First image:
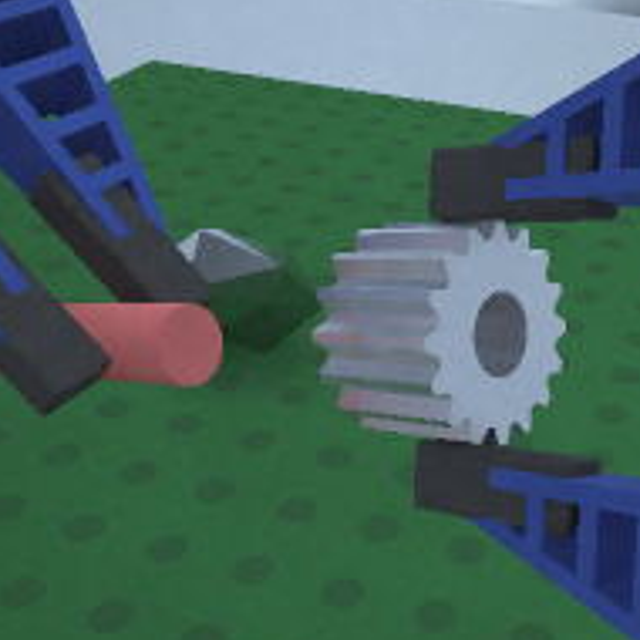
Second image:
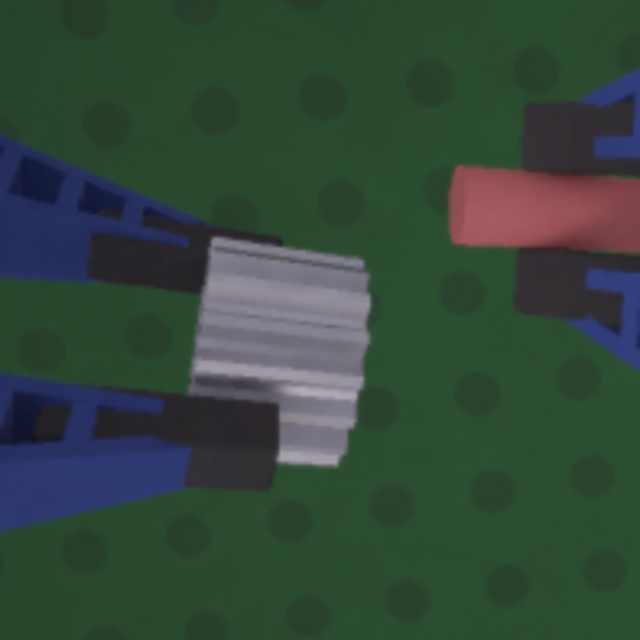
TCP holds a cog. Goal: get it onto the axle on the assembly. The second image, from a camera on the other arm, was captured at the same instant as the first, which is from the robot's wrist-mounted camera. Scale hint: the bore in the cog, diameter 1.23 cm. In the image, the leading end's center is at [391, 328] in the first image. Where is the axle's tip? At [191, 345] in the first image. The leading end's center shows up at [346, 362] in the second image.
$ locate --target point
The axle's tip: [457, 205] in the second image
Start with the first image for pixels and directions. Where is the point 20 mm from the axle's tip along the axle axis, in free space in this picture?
[302, 349]
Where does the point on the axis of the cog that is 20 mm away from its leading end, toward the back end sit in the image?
[493, 334]
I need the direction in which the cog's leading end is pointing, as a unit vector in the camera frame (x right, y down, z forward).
[-0.80, -0.08, 0.59]
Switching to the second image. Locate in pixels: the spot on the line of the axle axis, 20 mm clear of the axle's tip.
[314, 196]
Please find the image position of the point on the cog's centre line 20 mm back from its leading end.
[206, 346]
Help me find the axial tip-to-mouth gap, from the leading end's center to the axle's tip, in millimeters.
13.8 mm
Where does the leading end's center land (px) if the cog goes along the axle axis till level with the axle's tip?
[436, 362]
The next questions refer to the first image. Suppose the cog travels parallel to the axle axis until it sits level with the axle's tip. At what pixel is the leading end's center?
[322, 326]
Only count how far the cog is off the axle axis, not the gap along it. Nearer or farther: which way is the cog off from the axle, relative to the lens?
Farther
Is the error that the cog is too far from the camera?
Yes
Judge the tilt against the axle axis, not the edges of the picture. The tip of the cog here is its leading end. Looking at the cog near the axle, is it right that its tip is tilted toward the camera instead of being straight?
No
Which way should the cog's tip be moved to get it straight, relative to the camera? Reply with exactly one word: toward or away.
toward
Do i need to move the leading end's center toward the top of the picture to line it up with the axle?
no
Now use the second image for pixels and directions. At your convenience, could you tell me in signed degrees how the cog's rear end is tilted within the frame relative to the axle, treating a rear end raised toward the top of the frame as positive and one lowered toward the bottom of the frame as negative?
+7°
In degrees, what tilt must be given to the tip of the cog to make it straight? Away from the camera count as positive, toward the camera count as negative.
-3°
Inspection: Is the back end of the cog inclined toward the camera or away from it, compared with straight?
The back end is inclined 3° toward the camera.
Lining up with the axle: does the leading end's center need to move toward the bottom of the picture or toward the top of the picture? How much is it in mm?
up, 23.8 mm
